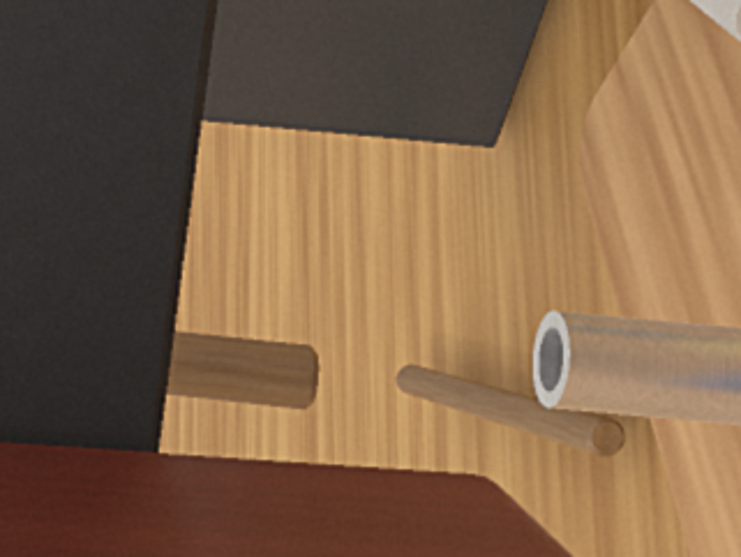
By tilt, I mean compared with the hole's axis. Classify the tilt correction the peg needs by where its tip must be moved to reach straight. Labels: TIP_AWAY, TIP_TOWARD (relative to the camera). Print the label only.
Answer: TIP_AWAY
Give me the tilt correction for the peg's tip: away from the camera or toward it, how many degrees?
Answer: Away from the camera, 4°
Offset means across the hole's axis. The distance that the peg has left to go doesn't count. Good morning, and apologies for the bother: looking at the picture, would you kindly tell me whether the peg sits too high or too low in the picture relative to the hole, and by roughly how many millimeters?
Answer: Too low, by 3.4 mm
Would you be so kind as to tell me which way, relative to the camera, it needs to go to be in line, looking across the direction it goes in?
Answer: Away from the camera
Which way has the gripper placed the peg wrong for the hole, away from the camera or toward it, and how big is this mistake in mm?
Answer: Toward the camera, 9.4 mm.
